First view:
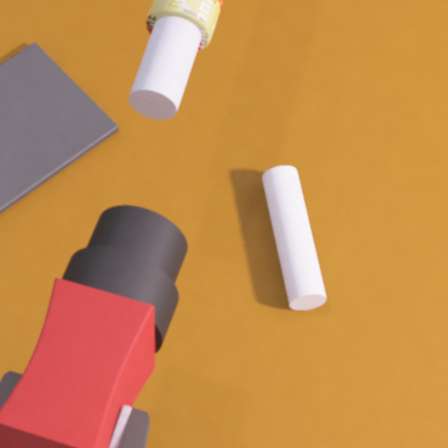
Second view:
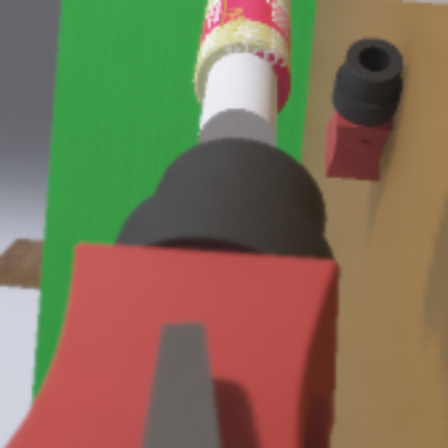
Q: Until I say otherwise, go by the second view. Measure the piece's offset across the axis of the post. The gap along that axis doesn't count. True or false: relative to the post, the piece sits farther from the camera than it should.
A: False
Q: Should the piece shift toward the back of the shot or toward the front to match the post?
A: Toward the back
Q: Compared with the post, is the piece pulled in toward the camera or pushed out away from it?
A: Pulled in
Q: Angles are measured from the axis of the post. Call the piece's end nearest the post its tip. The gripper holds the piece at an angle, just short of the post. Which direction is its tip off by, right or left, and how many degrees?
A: Right, 5 degrees
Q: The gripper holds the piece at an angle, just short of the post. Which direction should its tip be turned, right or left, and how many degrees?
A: Left, 5 degrees
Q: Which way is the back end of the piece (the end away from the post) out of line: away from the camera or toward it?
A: Away from the camera
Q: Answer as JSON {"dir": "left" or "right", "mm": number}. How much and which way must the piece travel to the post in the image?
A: {"dir": "left", "mm": 1.5}
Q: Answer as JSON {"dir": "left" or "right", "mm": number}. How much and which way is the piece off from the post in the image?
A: {"dir": "right", "mm": 1.5}
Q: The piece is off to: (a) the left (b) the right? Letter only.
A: b
